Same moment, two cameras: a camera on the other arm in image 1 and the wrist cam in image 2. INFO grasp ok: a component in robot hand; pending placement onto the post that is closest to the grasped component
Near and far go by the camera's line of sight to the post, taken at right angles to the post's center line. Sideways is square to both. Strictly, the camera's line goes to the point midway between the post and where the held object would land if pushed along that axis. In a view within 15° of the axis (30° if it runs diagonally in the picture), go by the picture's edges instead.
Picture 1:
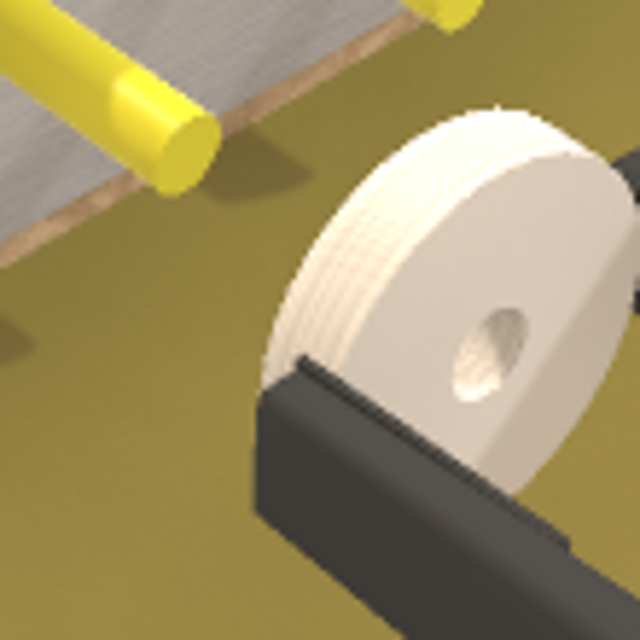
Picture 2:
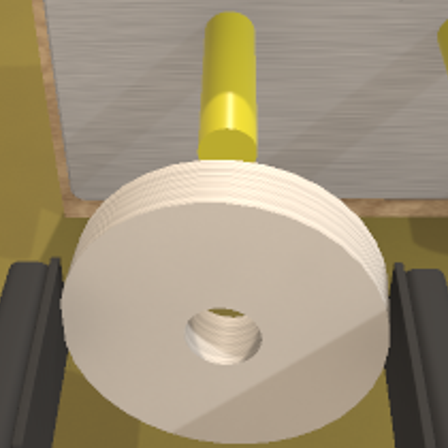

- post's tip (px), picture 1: (187, 155)
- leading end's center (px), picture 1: (423, 304)
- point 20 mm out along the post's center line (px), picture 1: (324, 253)
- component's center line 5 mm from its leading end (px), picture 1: (459, 331)
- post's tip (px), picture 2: (227, 152)
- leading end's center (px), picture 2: (229, 290)
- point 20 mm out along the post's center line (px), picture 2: (226, 236)
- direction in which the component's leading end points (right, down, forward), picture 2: [0.09, -0.65, 0.76]
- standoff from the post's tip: 33 mm
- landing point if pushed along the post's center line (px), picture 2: (231, 144)
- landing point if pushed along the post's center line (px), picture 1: (193, 140)
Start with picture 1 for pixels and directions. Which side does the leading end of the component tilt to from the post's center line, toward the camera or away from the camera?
away
